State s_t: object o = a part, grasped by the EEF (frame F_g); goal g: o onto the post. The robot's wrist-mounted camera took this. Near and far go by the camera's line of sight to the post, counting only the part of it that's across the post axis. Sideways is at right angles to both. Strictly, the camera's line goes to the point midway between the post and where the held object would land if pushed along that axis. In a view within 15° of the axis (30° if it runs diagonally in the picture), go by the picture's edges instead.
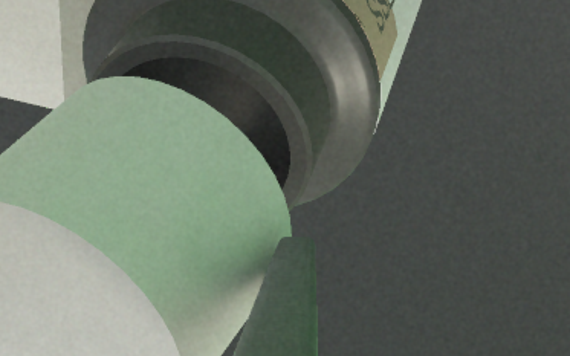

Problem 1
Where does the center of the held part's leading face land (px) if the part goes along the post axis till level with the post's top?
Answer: (193, 155)

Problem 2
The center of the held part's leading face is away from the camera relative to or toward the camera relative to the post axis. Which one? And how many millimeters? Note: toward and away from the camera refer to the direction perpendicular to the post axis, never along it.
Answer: Away, 2.3 mm

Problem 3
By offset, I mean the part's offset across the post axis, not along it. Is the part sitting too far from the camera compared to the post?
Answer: Yes

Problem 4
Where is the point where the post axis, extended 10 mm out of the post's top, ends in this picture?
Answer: (174, 179)

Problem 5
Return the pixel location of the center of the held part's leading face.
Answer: (170, 195)

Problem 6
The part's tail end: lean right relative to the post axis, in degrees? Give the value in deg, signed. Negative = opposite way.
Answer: -9

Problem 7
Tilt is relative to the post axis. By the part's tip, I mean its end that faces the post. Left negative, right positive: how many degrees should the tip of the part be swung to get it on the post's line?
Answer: -9°

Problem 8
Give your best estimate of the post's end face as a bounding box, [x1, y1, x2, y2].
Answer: [87, 41, 305, 233]

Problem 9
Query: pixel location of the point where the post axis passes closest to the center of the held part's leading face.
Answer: (172, 183)

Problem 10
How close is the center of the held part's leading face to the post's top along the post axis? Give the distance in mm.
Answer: 11.0 mm

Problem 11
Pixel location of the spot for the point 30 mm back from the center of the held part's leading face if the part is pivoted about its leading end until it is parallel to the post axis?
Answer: (92, 329)

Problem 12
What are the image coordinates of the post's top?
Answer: (196, 143)

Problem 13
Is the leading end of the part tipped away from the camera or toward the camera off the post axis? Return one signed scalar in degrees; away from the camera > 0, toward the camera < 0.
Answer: -6

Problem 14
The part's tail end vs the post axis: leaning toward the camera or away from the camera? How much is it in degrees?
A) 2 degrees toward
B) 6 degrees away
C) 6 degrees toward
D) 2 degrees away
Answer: B

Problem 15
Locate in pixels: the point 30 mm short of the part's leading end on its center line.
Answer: (53, 322)

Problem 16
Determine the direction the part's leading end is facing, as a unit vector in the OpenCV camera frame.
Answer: [0.37, -0.59, 0.72]

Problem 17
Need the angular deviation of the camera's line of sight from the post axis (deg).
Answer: 39 degrees
